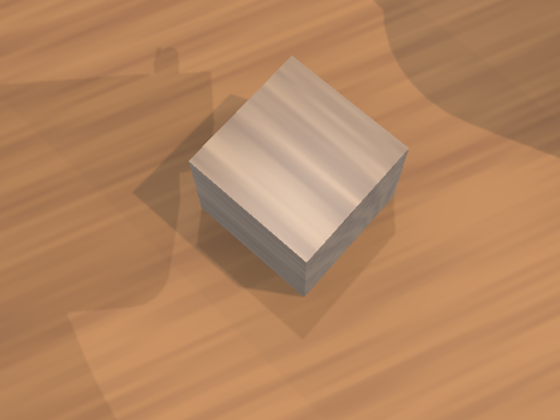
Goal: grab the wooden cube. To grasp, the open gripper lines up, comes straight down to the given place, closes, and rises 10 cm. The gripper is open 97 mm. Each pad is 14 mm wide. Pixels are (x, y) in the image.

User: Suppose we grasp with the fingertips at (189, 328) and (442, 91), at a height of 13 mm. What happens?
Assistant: It's held firmly, and lifts cleanly.
